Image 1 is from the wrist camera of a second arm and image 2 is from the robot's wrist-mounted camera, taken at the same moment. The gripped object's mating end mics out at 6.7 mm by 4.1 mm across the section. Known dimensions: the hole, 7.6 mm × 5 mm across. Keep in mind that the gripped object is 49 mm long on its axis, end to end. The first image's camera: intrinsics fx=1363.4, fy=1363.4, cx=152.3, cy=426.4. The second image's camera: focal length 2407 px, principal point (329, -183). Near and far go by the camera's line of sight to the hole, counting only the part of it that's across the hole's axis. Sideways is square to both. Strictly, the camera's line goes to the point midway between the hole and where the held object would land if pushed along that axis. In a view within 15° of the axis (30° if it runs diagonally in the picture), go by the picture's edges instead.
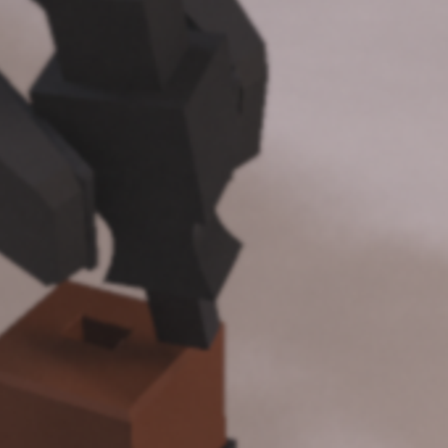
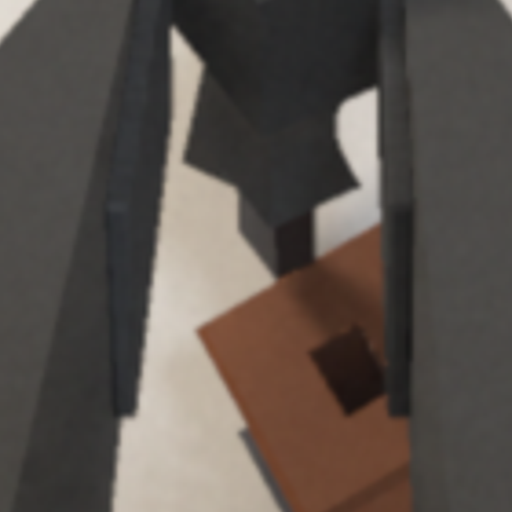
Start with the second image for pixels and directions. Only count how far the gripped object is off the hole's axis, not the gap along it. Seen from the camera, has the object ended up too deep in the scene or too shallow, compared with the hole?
Too deep
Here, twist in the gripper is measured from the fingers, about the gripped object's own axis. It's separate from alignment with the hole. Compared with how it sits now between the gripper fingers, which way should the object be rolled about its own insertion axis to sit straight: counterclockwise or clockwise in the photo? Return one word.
clockwise
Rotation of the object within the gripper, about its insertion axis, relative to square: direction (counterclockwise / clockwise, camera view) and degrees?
counterclockwise, 31°
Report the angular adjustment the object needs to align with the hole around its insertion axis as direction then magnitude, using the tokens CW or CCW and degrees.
CW 6
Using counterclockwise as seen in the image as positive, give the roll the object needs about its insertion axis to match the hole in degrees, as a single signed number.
-6
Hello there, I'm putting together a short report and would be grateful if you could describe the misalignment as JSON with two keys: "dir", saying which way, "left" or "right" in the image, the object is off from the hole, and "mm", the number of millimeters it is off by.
{"dir": "left", "mm": 1.4}
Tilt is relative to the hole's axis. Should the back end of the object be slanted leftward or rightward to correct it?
It should be slanted leftward.
